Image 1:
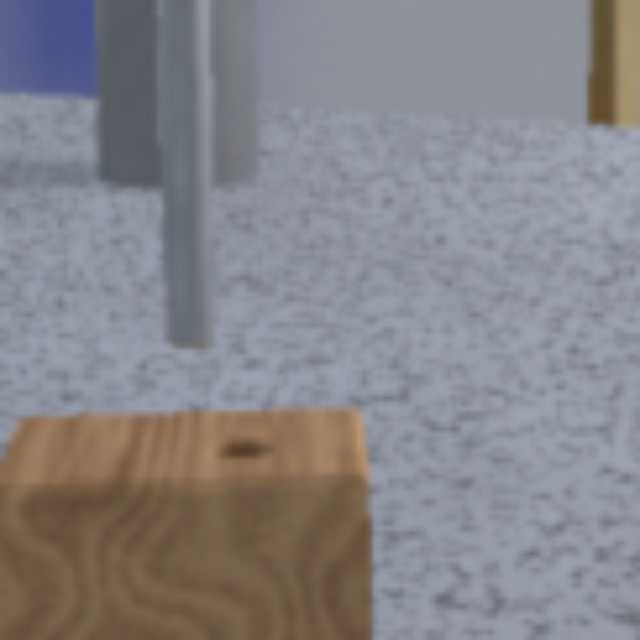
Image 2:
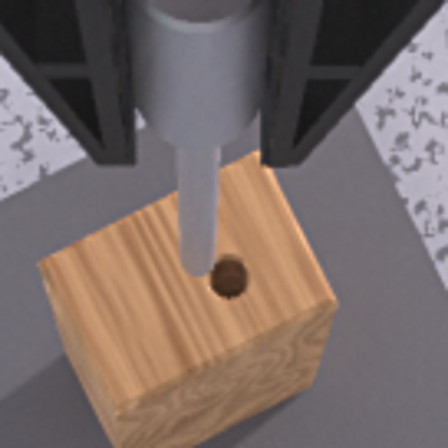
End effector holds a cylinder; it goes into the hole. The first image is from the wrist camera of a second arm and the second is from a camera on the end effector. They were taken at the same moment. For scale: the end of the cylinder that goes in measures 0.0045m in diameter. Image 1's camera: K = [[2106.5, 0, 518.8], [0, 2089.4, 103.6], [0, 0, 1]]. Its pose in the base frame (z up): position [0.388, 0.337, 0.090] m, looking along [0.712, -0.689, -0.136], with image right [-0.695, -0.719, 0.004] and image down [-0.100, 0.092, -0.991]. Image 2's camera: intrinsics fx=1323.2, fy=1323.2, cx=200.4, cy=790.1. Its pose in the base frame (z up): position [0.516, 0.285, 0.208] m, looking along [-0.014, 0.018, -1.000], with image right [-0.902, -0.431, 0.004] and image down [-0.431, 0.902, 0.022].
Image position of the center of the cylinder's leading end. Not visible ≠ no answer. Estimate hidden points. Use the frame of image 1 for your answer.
[190, 344]
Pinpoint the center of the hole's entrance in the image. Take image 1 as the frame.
[239, 448]
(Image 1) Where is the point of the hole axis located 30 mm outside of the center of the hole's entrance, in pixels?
[234, 126]
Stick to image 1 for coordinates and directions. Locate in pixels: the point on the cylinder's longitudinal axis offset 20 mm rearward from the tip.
[186, 128]
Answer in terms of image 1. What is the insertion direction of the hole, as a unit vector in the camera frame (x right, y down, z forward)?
[0.00, 0.99, 0.14]
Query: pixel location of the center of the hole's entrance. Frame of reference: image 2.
[228, 277]
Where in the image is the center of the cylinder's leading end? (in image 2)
[197, 259]
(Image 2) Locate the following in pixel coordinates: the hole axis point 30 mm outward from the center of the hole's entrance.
[235, 177]
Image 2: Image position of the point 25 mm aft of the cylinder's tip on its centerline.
[198, 170]
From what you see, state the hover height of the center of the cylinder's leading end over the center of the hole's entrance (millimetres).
9.8
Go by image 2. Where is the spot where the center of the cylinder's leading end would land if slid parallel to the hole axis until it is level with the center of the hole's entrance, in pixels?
[197, 288]
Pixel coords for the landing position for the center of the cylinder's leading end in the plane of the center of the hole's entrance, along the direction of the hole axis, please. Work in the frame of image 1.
[192, 448]
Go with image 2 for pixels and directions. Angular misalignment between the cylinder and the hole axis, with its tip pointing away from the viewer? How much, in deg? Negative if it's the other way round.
0
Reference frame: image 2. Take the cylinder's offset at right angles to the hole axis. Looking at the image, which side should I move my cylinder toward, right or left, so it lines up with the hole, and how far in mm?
Right, 4.1 mm
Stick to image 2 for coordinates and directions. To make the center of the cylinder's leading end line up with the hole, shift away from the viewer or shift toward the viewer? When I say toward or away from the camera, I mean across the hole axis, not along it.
away
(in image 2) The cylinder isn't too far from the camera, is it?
No, it isn't.
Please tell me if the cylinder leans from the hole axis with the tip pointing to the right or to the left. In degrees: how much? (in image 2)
0 degrees
